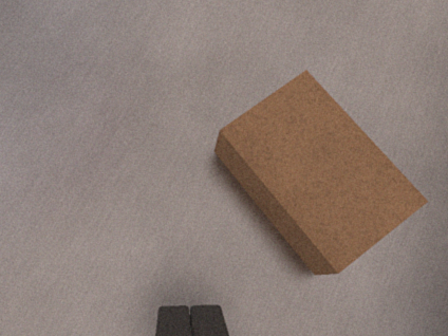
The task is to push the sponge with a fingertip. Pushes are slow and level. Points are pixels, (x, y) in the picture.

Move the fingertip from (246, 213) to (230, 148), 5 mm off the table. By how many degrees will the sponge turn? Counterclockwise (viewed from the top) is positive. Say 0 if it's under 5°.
-13
